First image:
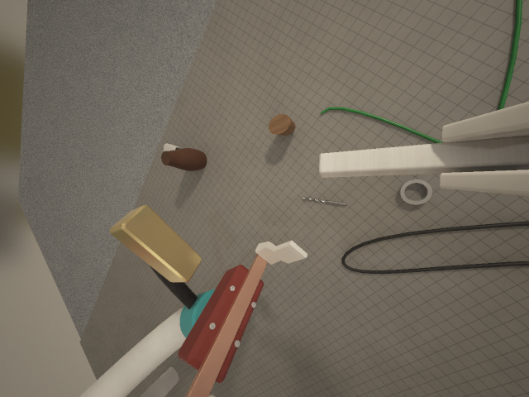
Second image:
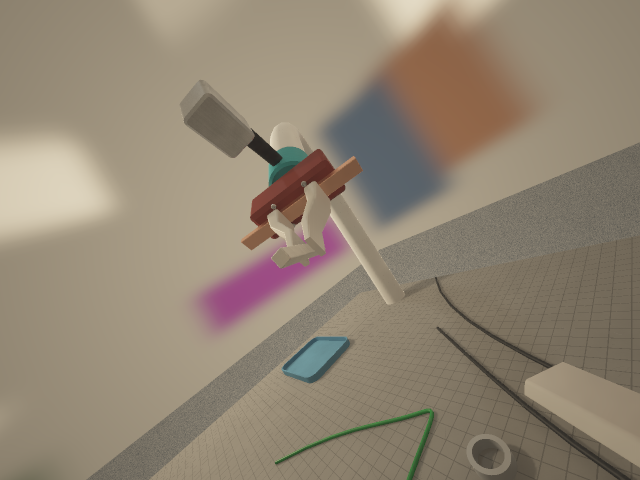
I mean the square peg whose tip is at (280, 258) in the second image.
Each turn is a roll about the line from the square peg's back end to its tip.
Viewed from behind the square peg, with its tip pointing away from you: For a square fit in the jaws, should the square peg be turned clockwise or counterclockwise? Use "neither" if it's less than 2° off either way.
Counterclockwise
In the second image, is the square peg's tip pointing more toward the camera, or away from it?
Toward
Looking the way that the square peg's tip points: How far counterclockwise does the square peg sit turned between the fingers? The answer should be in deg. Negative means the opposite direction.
-13
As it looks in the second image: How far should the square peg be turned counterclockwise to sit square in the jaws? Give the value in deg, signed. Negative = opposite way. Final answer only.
-13
